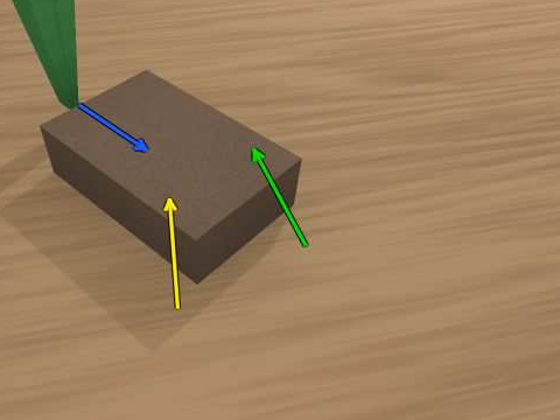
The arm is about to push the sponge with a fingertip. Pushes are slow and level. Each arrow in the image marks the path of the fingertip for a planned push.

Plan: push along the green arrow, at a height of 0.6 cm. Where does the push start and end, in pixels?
From [305, 244] to [254, 150]

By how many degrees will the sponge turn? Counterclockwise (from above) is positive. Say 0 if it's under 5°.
33
